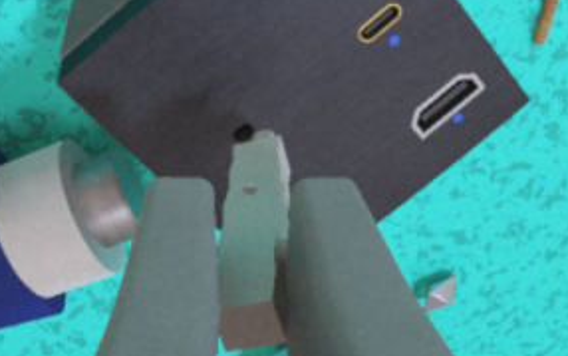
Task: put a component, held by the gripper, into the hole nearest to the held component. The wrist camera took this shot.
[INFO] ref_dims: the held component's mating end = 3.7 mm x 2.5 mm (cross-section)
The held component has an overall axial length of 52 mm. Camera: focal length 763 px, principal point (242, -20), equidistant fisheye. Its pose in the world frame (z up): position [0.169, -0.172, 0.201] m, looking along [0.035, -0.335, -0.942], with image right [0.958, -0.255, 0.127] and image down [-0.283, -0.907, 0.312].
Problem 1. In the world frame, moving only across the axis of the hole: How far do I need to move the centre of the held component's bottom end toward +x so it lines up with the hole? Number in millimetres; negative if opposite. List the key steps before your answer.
Move to the right ≈ -3.3 mm, along [1.00, -0.02, 0.00]
Move further from the camera ≈ 5.2 mm, along [-0.02, -1.00, 0.00]
x: -3.3 × 1.0 + 5.2 × -0.02 = -3.4 mm
Answer: -3.4
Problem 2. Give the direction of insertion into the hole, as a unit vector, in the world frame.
[0.00, 0.00, -1.00]
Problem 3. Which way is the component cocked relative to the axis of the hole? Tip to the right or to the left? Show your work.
Tip at (263, 136)
50 mm back along its center line: (249, 317)
If it were straight, that would be at (328, 345)
The difference has a component of 68.2 px to the left
At about 8.76 px/mm, that's 68.2 / 8.76 = 7.8 mm
Its rear end leans asin(7.8 / 50) = 9° that way, so its tip points to the right
Answer: Right
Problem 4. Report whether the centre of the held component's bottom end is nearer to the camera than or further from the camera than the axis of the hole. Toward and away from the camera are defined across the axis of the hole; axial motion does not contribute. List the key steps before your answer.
Tip at (263, 136), hole at (243, 133)
Gap along the axis ≈ 11.7 mm
Pushed straight in, it lands at (254, 105)
Its miss has a component of 24.2 px nearer to the camera
Scale that way ≈ 4.65 px/mm
Offset = 24.2 / 4.65 = 5.2 mm
Answer: Nearer
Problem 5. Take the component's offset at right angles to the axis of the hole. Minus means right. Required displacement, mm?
3.3 mm
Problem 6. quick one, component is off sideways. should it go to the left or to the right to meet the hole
to the left
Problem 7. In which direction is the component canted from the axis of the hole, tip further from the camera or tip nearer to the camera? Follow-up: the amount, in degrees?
Further, 8°
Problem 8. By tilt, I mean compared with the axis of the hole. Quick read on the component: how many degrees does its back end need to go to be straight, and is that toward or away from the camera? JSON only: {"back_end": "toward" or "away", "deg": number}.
{"back_end": "away", "deg": 8}
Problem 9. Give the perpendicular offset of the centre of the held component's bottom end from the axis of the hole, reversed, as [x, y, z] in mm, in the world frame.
[-3.4, -5.1, 0.0]
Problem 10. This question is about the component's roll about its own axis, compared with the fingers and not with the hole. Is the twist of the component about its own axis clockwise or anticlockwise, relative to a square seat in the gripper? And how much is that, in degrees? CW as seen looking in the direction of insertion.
Hard to tell from this view: probably between 7° anticlockwise and 35° anticlockwise. A closer look or another angle would help.
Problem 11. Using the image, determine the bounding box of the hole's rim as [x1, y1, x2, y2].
[233, 124, 254, 142]
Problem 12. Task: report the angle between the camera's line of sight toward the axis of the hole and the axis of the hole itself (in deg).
31°
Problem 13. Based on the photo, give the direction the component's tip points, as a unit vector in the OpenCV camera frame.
[0.06, -0.22, 0.97]
